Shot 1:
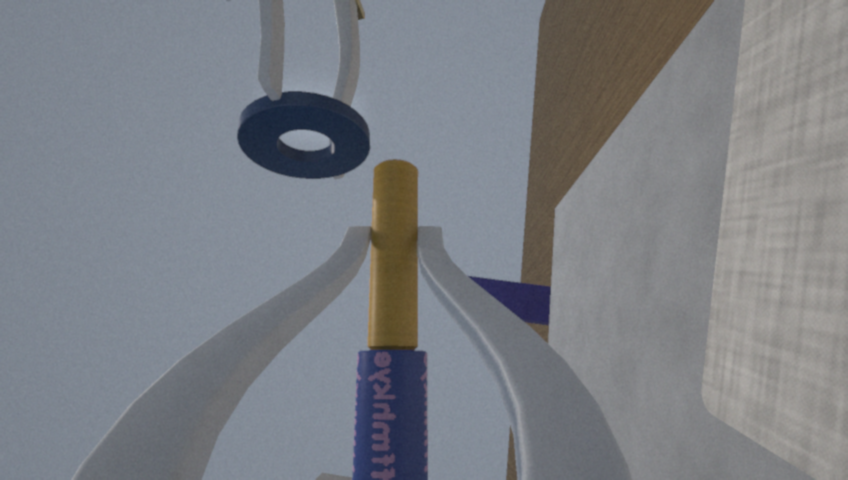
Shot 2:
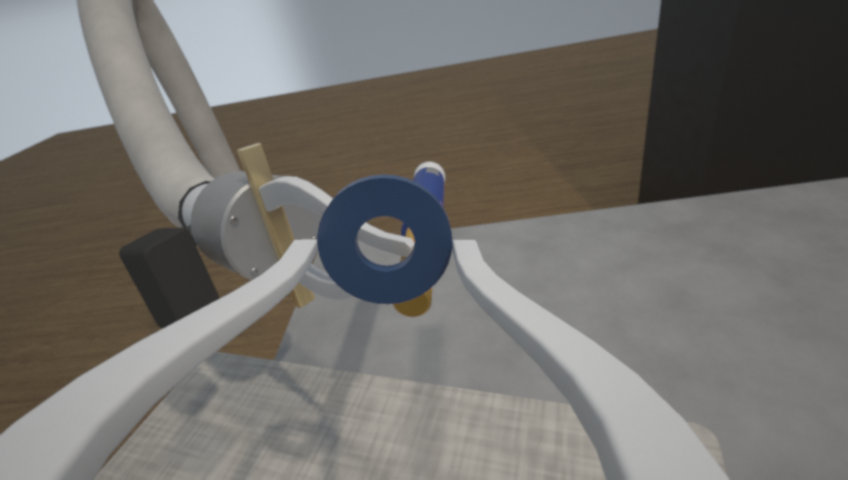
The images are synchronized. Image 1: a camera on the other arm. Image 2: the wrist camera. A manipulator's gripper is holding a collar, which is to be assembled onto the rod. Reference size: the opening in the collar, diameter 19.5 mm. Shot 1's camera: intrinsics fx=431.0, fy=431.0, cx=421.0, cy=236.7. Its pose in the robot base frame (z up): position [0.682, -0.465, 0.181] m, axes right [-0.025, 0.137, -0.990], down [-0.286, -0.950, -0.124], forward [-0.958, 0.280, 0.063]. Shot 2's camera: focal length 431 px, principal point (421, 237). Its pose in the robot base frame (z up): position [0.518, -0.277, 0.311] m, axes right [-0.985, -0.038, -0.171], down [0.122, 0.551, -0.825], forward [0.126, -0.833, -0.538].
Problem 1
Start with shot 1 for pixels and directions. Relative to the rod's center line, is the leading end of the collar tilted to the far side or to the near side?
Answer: near side
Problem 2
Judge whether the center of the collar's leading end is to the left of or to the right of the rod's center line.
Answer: left
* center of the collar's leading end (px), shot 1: (306, 147)
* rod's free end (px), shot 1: (396, 167)
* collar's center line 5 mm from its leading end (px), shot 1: (306, 135)
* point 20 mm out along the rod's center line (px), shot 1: (396, 117)
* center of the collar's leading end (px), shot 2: (386, 239)
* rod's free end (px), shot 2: (411, 302)
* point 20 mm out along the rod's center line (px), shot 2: (406, 336)
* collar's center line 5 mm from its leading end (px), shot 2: (385, 244)
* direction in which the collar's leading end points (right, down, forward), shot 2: [-0.02, -0.35, 0.94]
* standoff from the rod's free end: 7 mm
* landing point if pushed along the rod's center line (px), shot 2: (388, 230)
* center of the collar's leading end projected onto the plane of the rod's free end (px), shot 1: (304, 165)
